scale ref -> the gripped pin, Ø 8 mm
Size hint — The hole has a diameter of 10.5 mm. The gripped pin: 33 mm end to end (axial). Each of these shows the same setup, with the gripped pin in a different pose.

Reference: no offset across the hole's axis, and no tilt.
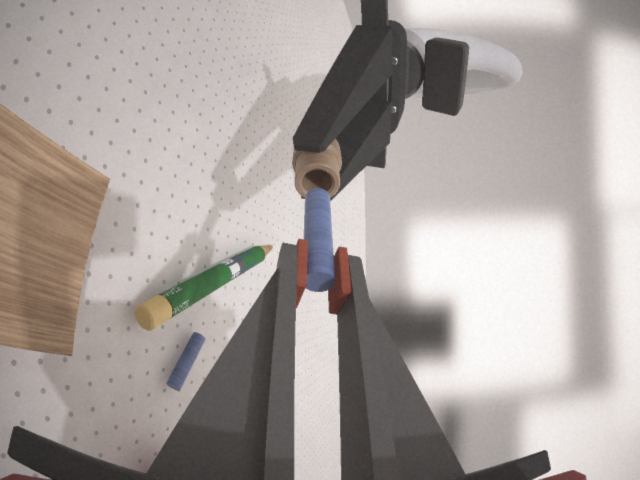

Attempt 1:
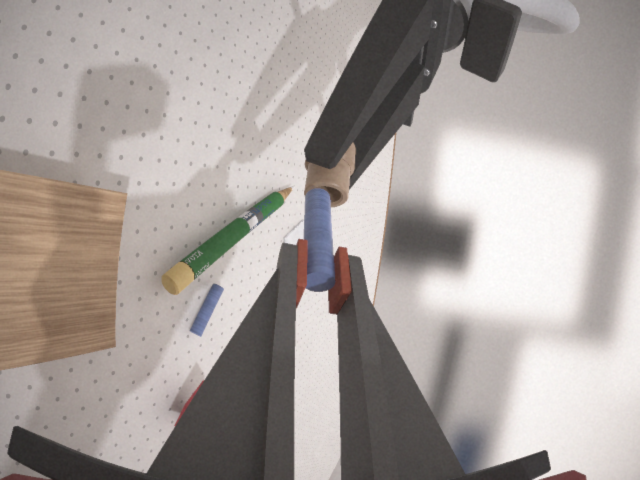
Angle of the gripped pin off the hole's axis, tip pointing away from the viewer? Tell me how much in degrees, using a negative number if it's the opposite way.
20
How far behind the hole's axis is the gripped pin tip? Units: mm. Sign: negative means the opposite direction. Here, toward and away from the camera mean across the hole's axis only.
-7
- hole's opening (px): (326, 196)

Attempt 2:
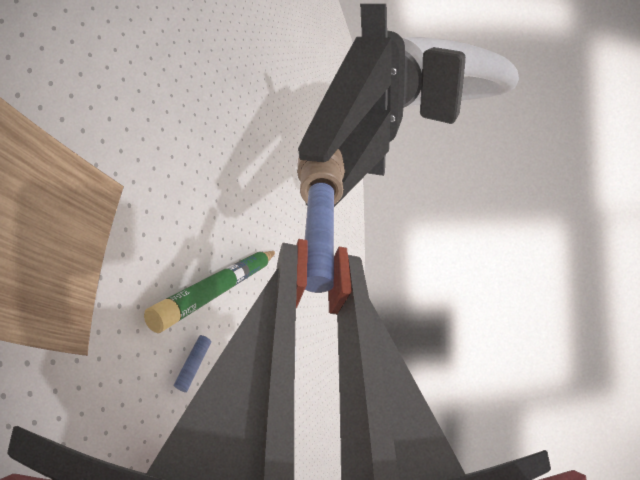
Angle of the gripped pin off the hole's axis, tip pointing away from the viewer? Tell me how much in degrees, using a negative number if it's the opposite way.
-7
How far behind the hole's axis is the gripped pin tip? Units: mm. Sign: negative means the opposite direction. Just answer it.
-8
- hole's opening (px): (321, 191)

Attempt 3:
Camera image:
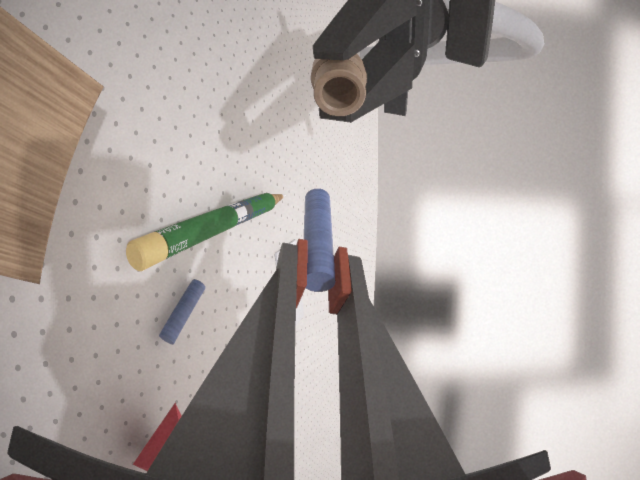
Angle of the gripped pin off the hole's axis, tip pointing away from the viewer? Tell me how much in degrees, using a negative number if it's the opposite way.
5
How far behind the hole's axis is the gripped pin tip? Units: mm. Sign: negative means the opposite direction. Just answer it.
29
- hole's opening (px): (339, 94)

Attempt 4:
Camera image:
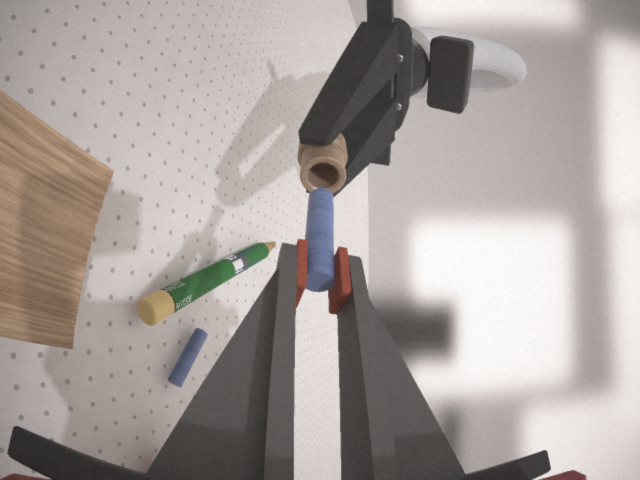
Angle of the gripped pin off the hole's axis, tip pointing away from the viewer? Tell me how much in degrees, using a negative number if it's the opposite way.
0
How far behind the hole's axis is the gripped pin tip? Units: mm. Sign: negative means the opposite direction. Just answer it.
2
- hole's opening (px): (322, 177)

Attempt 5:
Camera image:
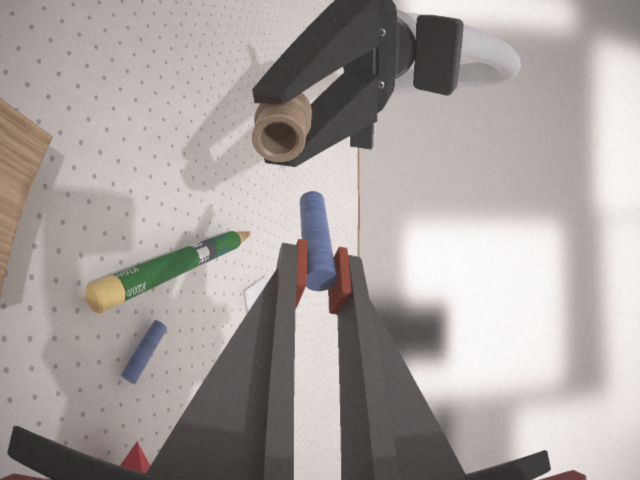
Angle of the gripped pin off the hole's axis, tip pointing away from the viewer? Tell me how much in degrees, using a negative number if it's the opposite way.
3
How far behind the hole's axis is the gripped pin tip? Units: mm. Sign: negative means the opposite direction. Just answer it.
20
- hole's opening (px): (278, 139)

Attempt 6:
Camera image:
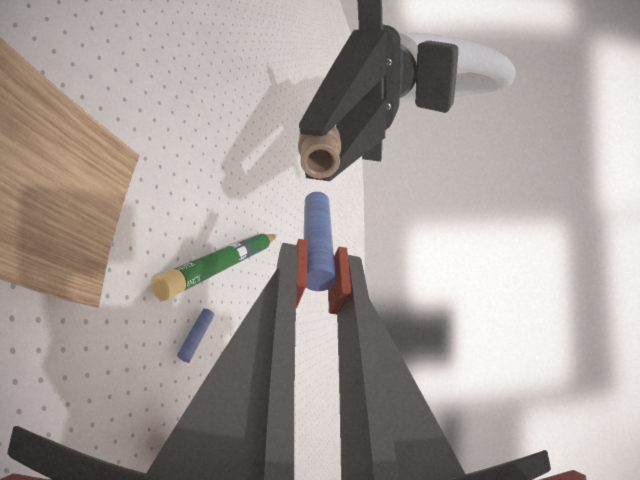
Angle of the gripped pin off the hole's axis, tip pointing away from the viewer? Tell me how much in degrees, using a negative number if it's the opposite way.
2
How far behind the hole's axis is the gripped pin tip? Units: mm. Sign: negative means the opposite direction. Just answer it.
-1
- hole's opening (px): (320, 162)

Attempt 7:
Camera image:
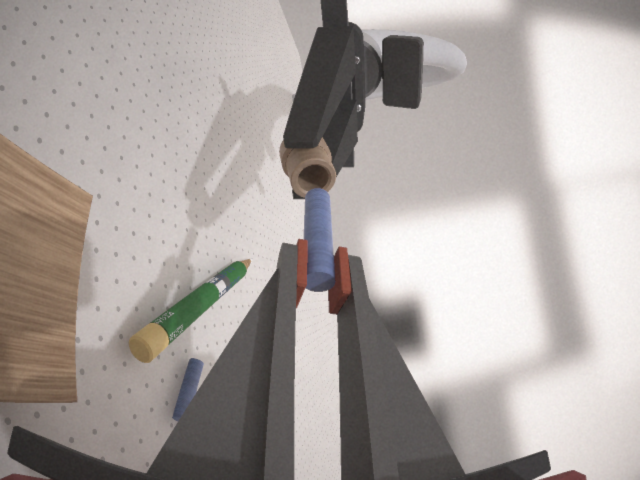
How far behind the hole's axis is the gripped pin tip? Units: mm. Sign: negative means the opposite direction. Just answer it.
2
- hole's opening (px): (313, 179)
